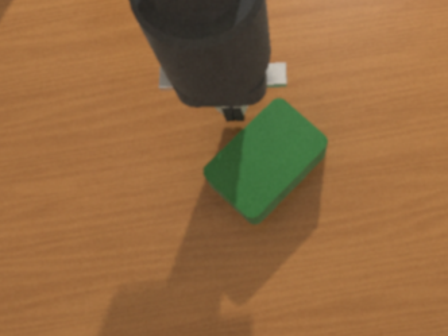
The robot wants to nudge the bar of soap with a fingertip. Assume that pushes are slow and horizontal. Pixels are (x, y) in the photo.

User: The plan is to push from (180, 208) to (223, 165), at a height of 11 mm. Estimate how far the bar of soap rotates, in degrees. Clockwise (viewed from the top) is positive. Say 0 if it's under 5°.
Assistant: 13
